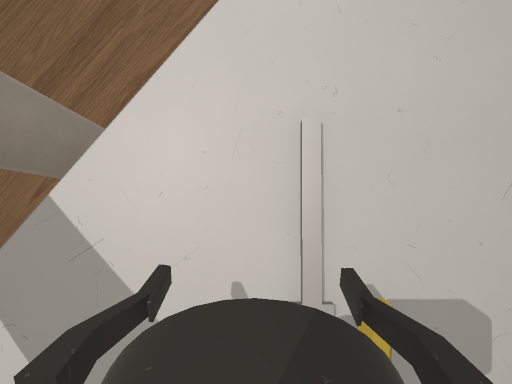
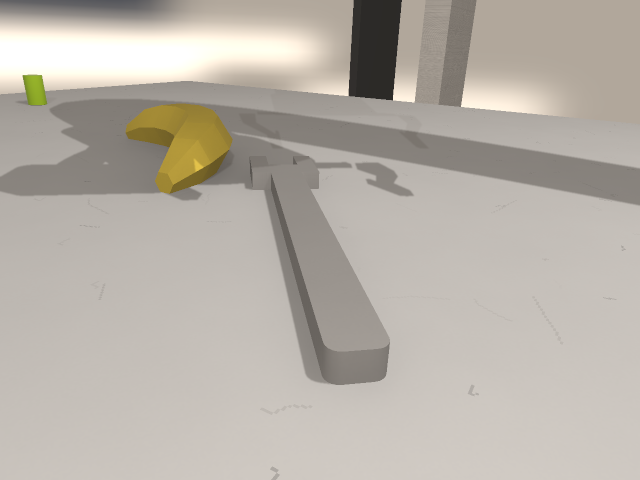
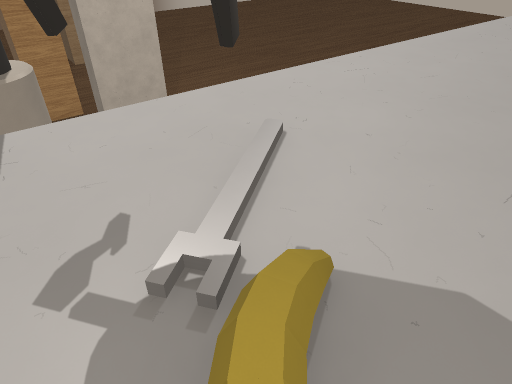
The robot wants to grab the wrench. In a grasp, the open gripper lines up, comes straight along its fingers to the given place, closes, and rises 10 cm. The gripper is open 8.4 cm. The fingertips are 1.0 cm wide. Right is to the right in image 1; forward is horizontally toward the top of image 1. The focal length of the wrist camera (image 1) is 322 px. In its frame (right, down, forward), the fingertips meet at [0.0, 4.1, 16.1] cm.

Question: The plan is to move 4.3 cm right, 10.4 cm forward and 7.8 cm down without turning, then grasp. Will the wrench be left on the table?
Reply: Yes.

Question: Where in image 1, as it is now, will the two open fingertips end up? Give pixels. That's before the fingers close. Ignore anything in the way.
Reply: [257, 115] and [368, 117]

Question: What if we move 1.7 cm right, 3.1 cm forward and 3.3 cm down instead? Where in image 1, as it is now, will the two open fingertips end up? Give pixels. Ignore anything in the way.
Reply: [215, 211] and [354, 214]

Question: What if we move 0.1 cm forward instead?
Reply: [171, 271] and [340, 274]
